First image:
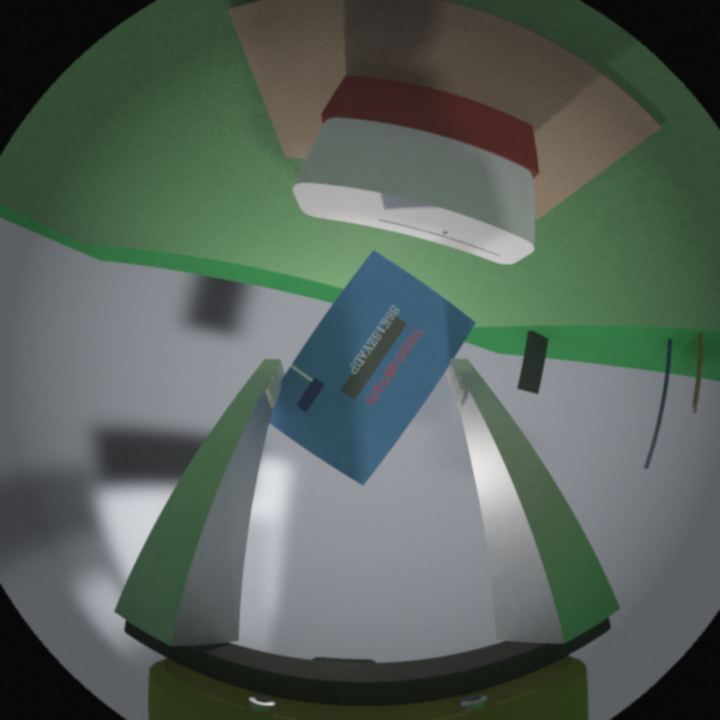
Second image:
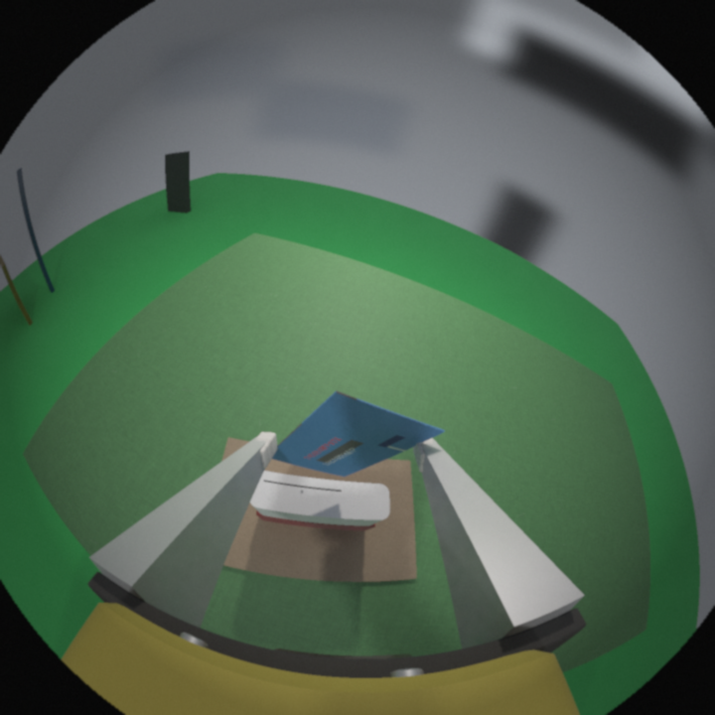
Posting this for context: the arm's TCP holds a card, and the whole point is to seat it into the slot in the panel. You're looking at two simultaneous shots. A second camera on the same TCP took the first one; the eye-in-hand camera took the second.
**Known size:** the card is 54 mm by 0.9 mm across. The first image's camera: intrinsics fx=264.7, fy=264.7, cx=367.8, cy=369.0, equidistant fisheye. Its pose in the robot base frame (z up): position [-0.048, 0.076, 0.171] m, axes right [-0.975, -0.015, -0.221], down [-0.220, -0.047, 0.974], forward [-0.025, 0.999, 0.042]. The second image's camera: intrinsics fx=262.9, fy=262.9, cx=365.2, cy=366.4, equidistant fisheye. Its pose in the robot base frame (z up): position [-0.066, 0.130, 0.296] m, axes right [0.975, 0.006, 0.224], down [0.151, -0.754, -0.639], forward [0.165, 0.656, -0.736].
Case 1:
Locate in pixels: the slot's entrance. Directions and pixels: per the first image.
(442, 236)
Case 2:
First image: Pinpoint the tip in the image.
(426, 285)
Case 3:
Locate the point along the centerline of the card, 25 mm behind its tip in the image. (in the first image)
(393, 332)
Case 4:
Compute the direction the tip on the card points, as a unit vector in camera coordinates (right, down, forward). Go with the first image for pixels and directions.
[0.57, -0.82, -0.01]
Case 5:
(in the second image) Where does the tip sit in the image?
(307, 467)
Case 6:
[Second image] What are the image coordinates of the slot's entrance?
(302, 486)
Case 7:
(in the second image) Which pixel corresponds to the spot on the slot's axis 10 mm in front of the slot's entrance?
(302, 483)
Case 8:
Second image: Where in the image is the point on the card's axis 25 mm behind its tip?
(325, 457)
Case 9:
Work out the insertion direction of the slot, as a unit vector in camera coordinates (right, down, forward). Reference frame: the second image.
[-0.22, 0.64, 0.74]
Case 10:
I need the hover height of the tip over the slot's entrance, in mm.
21.3 mm
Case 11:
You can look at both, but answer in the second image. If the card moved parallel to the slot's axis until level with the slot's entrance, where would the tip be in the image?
(306, 477)
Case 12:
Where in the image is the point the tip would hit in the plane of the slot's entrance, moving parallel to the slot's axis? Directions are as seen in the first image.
(434, 241)
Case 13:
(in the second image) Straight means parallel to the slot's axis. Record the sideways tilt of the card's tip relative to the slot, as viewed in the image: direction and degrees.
Left, 22°
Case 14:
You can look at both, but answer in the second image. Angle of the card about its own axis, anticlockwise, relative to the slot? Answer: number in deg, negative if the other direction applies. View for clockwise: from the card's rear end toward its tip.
0
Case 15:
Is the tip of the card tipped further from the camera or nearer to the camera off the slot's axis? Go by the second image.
Further
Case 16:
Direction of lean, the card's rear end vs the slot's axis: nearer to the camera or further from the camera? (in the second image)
Nearer
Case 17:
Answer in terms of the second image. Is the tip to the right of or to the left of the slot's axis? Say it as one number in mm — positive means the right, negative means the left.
+2.1
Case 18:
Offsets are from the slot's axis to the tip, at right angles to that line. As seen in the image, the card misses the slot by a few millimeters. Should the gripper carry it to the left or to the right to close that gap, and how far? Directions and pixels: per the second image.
To the left, 2.1 mm
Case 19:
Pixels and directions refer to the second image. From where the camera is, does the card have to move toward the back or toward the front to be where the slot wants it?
front
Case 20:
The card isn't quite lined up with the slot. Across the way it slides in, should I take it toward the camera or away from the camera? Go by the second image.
toward
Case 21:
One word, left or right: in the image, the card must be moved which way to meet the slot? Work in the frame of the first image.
right
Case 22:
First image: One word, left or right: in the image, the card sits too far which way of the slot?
left
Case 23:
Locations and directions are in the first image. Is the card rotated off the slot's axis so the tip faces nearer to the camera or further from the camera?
Further
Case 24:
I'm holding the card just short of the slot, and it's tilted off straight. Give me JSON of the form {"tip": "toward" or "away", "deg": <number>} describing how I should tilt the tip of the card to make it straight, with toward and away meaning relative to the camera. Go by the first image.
{"tip": "toward", "deg": 5}
